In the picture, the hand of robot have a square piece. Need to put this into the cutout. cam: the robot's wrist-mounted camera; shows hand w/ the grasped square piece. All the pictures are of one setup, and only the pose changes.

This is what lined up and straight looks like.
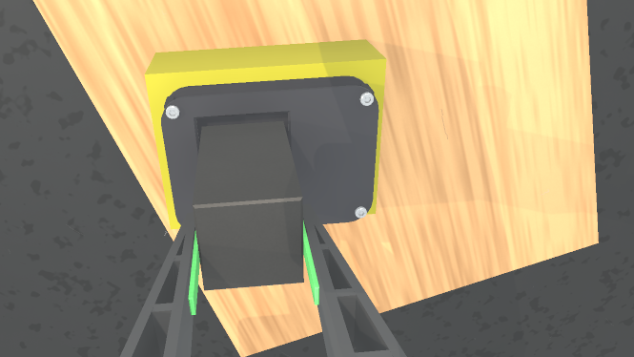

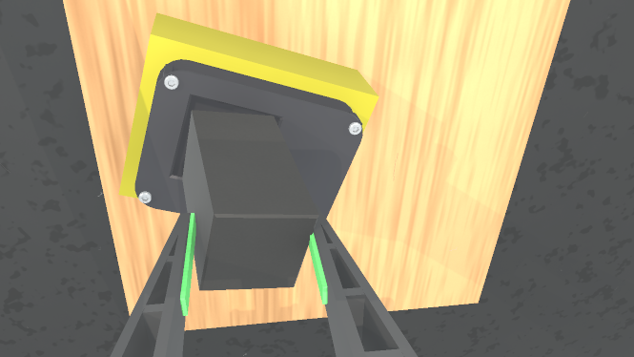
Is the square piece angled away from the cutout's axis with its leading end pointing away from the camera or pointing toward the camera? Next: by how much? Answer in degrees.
7° toward
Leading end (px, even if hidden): (226, 147)
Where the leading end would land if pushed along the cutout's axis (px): (226, 142)
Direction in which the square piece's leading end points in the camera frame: [-0.22, -0.60, 0.77]

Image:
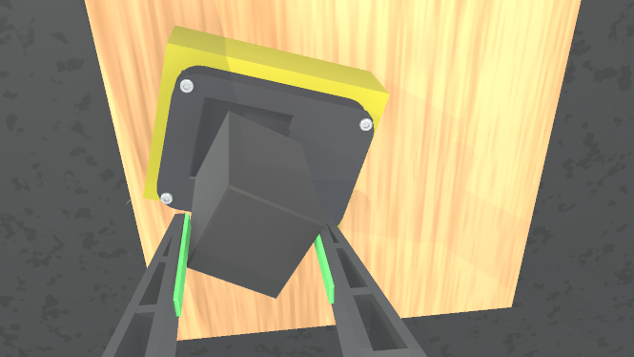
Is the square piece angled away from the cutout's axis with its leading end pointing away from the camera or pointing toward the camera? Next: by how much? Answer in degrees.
0°
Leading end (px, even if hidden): (247, 159)
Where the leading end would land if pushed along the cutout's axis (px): (246, 148)
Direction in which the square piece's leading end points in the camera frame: [-0.07, -0.48, 0.88]

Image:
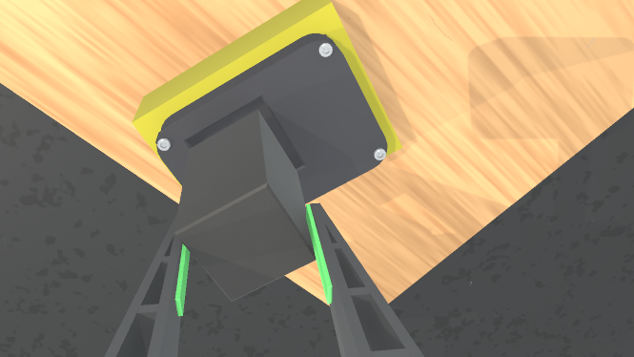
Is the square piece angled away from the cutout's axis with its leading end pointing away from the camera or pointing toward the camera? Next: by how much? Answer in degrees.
0°
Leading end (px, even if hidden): (244, 159)
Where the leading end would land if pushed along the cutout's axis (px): (243, 150)
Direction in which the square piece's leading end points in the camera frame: [-0.06, -0.48, 0.88]

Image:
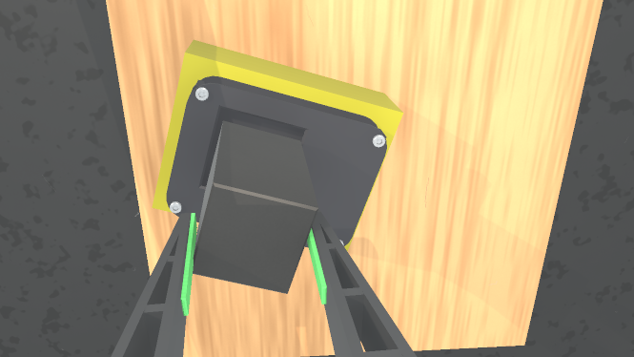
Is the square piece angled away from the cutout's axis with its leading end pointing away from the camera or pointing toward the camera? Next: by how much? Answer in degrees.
0°
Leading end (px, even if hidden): (251, 165)
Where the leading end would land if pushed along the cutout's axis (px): (251, 159)
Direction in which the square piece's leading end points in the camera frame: [-0.03, -0.41, 0.91]

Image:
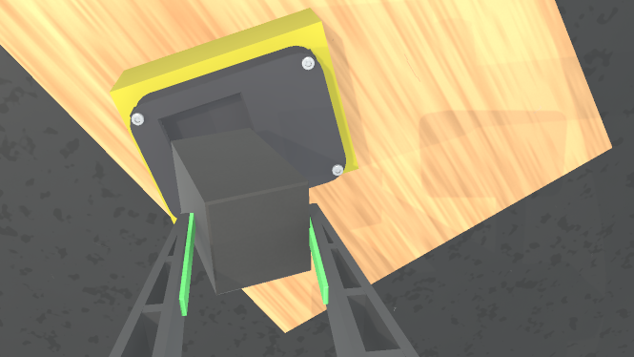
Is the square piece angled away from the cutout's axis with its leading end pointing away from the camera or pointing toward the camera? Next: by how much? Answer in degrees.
7° away
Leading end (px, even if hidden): (215, 170)
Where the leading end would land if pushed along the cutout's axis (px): (216, 148)
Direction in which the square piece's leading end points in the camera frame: [-0.33, -0.36, 0.87]

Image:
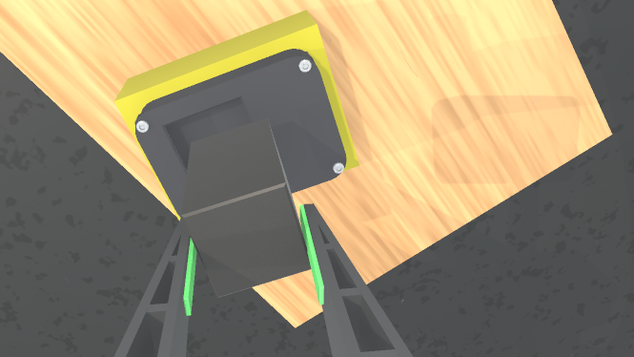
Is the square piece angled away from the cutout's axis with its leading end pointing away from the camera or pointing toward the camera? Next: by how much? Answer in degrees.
3° away
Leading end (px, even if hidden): (241, 164)
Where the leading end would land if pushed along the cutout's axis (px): (240, 139)
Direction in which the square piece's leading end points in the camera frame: [-0.09, -0.43, 0.90]

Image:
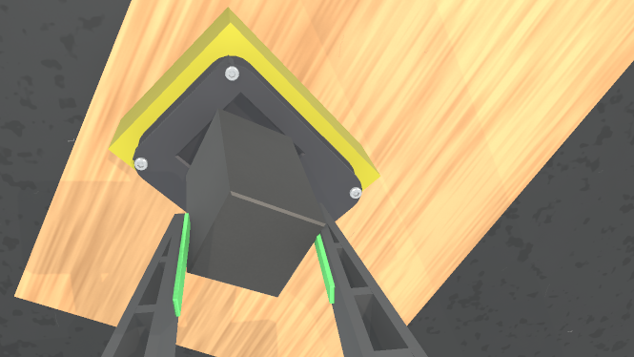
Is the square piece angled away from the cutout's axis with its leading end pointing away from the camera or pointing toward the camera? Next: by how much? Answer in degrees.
3° toward
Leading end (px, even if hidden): (238, 155)
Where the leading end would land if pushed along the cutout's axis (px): (237, 152)
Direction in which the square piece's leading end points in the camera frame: [-0.14, -0.52, 0.84]
